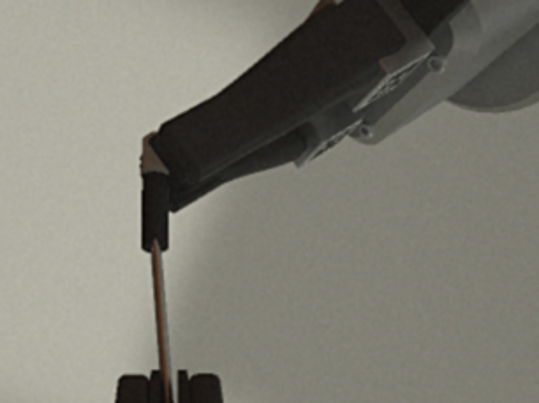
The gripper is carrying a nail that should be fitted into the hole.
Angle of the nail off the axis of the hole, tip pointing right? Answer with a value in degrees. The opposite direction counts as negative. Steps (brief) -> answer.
Tip at x=154, y=238
30 mm back along its center line: x=165, y=378
If it were straight, that would be at x=154, y=377
The difference has a component of 11.6 px right
At about 4.97 px/mm, that's 11.6 / 4.97 = 2.3 mm
Its rear end leans asin(2.3 / 30) = 4° that way, so its tip points left
Answer: -4

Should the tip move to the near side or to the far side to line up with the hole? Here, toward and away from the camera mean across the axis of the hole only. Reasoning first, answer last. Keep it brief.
Tip at x=154, y=238, hole at x=154, y=249
Gap along the axis ≈ 0.2 mm
Pushed straight in, it lands at x=154, y=237
Its miss has a component of 11.8 px to the near side
Scale that way ≈ 1.65 px/mm
Offset = 11.8 / 1.65 = 7.2 mm
Answer: far side

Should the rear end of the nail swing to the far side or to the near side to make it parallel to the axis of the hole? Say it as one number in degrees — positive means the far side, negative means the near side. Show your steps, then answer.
Tip at x=154, y=238
30 mm back along its center line: x=165, y=378
If it were straight, that would be at x=154, y=377
The difference has a component of 1.2 px to the far side
At about 0.93 px/mm, that's 1.2 / 0.93 = 1.3 mm
Its rear end leans asin(1.3 / 30) = 2° that way, so its tip points to the near side
Answer: -2
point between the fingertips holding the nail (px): x=169, y=401
